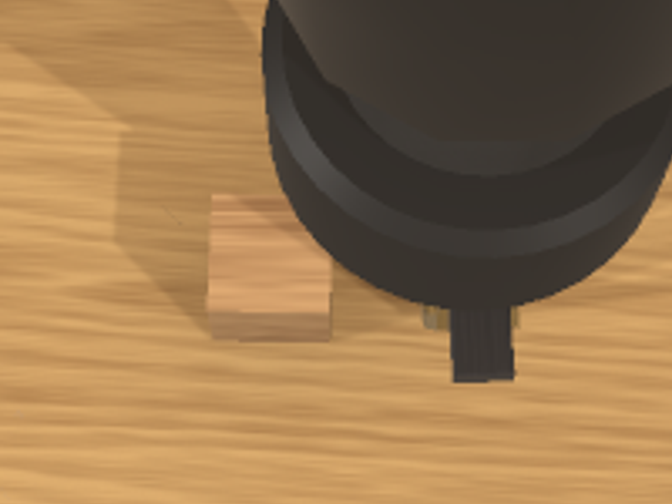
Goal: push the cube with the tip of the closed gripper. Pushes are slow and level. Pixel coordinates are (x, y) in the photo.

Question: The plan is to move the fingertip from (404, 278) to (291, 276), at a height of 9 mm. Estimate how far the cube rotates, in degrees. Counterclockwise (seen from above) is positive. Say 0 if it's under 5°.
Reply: 0
